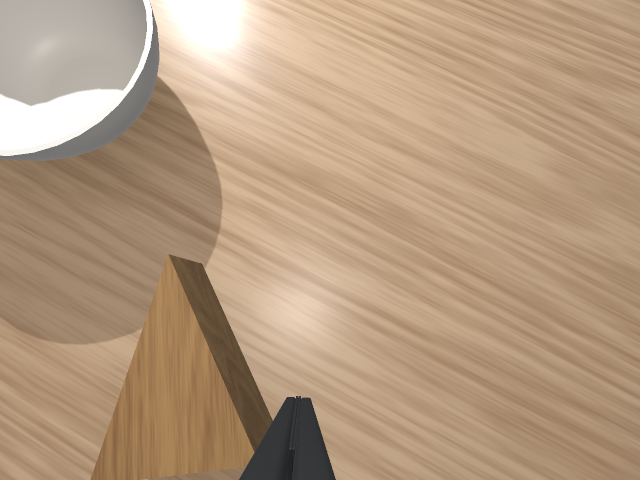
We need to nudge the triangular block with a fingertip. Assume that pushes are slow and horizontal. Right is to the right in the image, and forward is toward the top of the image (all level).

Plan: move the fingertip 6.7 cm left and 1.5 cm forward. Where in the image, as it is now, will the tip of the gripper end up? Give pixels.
(165, 378)

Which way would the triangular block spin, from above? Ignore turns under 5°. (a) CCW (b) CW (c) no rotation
b
